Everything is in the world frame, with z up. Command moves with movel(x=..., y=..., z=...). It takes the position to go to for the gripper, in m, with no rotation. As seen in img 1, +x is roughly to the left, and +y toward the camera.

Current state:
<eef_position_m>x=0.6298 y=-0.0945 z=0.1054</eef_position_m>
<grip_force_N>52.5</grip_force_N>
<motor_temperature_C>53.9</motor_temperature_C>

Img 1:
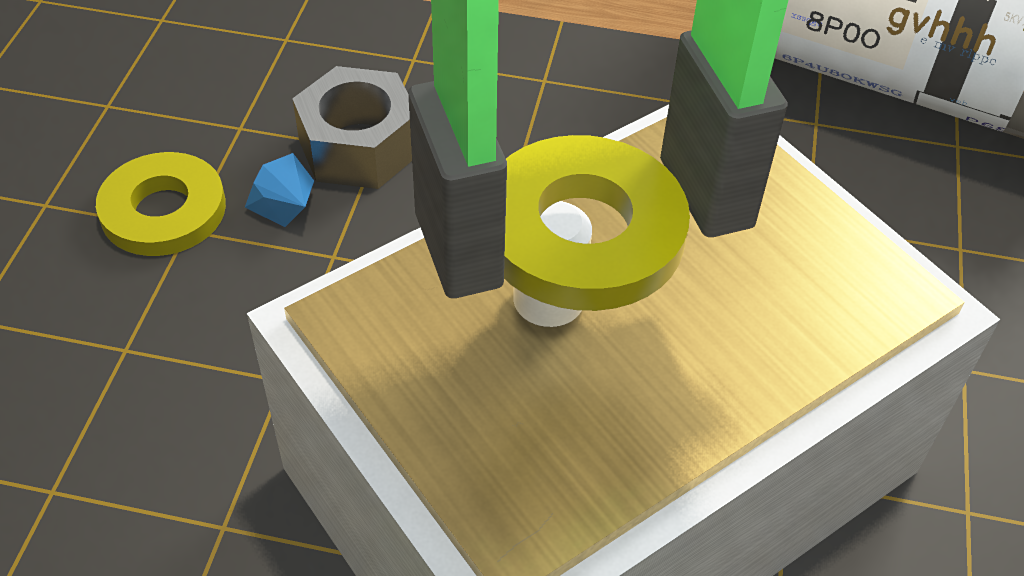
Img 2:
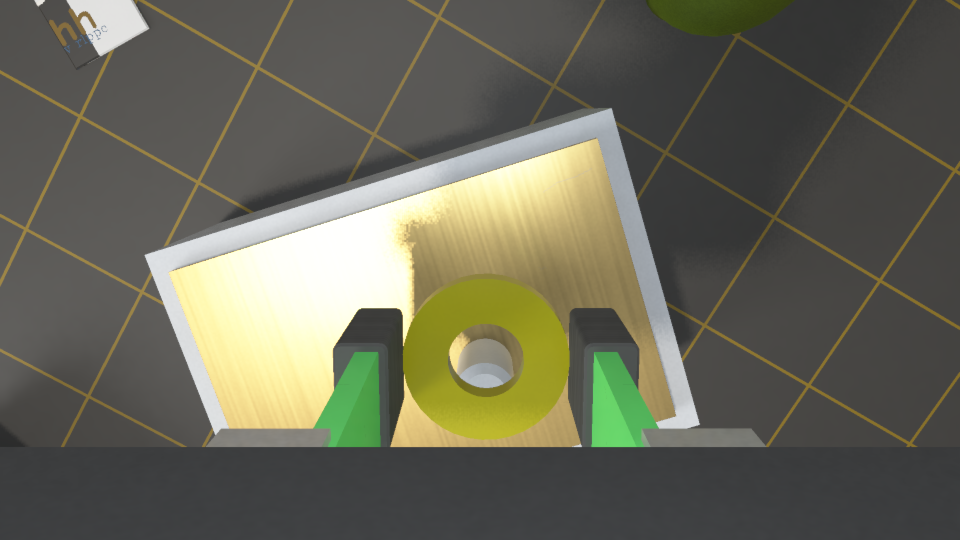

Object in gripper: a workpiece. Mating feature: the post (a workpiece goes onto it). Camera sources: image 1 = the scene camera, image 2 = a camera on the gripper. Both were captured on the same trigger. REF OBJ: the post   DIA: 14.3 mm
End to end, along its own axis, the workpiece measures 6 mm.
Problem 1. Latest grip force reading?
52.5 N
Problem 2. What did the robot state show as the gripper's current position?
x=0.6298 y=-0.0945 z=0.1054
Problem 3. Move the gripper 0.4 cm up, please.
movel(x=0.6298, y=-0.0945, z=0.1094)
